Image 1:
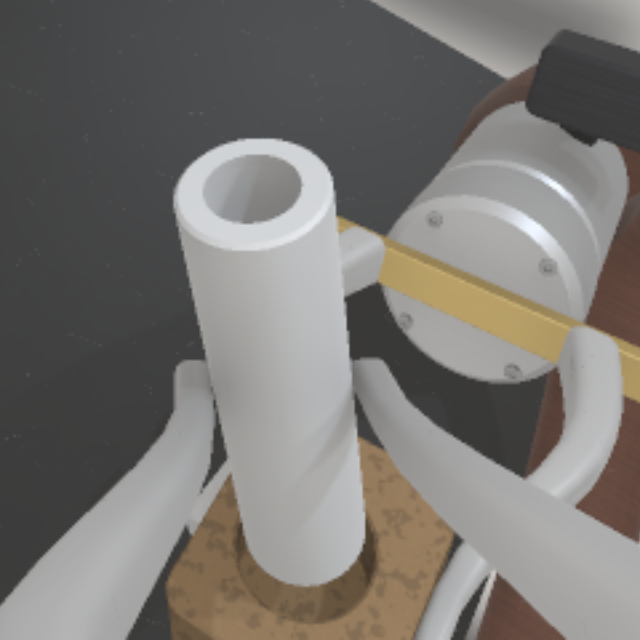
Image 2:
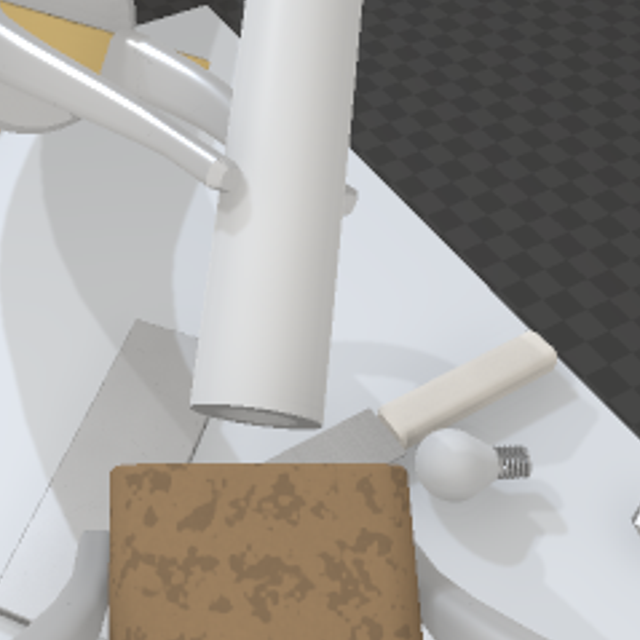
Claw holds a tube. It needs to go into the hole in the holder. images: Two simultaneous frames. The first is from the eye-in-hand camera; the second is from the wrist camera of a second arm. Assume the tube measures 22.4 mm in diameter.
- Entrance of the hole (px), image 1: (305, 543)
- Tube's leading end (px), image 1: (304, 523)
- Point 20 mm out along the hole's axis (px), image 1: (309, 493)
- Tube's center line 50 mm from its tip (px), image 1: (276, 345)
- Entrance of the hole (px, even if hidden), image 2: (257, 479)
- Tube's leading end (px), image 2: (255, 417)
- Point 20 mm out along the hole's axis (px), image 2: (252, 357)
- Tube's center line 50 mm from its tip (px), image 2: (287, 144)
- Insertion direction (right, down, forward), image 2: [0.00, 0.93, -0.36]
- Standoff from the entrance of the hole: 10.1 mm
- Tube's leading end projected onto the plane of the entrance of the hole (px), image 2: (257, 479)
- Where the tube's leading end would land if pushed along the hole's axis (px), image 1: (302, 547)
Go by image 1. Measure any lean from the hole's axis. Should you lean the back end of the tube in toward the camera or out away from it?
toward
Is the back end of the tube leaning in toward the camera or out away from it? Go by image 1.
away
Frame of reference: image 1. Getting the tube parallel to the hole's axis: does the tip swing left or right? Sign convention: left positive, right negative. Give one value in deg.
7.5
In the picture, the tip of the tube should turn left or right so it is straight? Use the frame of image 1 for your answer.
left
